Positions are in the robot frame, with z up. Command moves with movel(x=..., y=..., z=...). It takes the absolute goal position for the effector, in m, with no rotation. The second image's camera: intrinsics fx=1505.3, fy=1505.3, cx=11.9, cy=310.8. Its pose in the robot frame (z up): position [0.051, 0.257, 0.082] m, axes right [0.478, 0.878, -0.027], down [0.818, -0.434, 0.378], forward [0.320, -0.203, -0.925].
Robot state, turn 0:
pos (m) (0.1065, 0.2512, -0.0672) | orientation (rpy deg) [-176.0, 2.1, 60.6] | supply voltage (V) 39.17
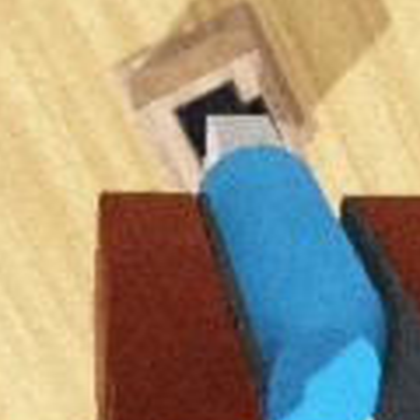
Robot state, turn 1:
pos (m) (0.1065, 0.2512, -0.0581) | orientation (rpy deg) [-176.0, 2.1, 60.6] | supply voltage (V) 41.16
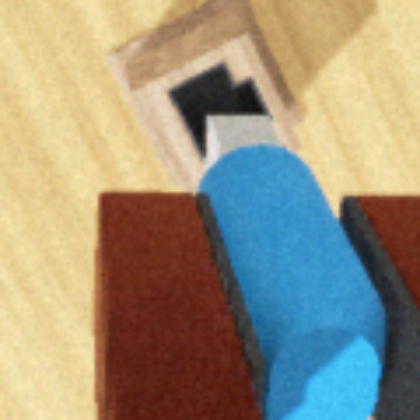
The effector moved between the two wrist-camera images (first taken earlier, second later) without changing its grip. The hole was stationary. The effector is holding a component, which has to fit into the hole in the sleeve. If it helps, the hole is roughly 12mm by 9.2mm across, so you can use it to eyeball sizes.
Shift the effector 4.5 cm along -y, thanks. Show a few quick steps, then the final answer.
Now at (0.1065, 0.2512, -0.0581)
Move by (0.0000, -0.0450, 0.0000)
x: 0.1065 + 0.0000 = 0.1065
y: 0.2512 - 0.0450 = 0.2062
z: -0.0581 + 0.0000 = -0.0581
Final answer: movel(x=0.1065, y=0.2062, z=-0.0581)

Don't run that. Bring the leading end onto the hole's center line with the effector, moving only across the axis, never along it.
movel(x=0.1065, y=0.2512, z=-0.0581)

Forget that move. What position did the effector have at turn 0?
(0.1065, 0.2512, -0.0672)
